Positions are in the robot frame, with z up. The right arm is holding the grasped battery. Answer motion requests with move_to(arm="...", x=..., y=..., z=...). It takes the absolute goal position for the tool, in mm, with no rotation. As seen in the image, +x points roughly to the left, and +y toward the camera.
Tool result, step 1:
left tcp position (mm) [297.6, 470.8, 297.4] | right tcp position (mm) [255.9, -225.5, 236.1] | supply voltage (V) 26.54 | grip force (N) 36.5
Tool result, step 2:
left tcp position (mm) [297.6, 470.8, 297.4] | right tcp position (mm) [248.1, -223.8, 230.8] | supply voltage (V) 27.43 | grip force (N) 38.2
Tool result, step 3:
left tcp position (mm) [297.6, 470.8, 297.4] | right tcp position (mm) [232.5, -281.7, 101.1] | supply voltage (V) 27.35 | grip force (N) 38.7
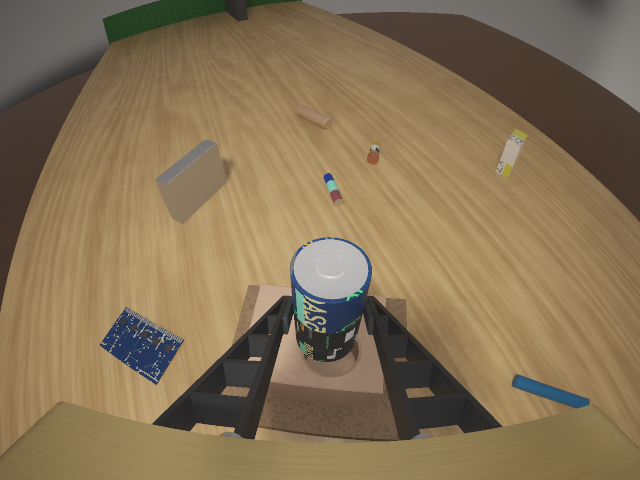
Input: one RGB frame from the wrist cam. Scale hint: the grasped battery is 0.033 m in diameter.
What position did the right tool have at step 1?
[255.9, -225.5, 236.1]

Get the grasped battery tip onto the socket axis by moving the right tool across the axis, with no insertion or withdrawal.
move_to(arm="right", x=229.6, y=-282.1, z=101.1)

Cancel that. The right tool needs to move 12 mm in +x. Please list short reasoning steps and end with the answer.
Now at [232.5, -281.7, 101.1]
Move by [12.0, 0.0, 0.0]
x: 232.5 + 12.0 = 244.5
y: -281.7 + 0.0 = -281.7
z: 101.1 + 0.0 = 101.1
Final answer: move_to(arm="right", x=244.5, y=-281.7, z=101.1)

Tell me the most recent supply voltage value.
27.35 V
